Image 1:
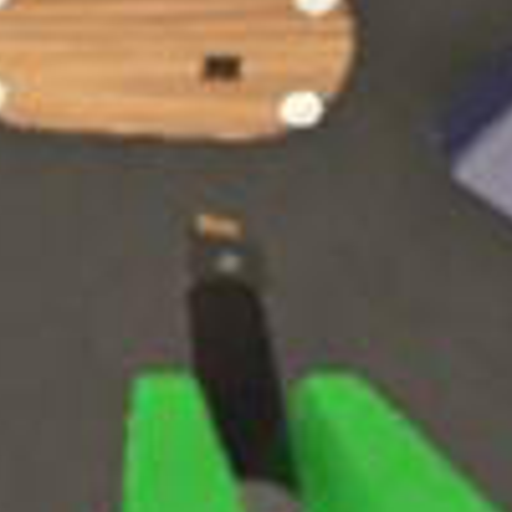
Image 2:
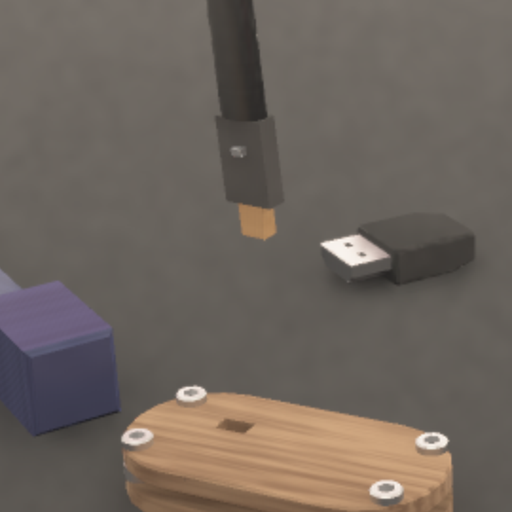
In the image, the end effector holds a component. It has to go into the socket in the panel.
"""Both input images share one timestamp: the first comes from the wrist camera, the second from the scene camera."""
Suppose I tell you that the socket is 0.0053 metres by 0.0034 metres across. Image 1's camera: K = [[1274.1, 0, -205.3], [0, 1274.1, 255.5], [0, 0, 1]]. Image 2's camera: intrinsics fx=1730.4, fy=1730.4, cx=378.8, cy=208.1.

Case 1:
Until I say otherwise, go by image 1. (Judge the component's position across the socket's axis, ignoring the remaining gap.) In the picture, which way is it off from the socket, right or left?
left
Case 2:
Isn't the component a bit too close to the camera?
No
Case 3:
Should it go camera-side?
Yes.
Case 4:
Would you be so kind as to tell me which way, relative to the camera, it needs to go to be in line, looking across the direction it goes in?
Toward the camera
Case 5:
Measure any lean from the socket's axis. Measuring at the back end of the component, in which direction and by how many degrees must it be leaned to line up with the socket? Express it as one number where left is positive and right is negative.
+2°
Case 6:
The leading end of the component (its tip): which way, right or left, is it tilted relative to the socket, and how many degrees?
Left, 2°
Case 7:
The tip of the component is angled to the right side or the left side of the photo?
It is angled to the left side.
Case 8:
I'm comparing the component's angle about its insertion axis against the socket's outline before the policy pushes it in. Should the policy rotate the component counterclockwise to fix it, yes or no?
Yes.
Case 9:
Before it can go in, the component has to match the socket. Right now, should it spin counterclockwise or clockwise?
counterclockwise
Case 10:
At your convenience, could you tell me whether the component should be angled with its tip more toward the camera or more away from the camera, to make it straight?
Toward
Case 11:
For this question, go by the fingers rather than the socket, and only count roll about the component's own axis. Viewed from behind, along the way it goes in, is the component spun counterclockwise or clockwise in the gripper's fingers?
clockwise
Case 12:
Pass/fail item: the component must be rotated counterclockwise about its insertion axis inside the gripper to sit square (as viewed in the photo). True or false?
True
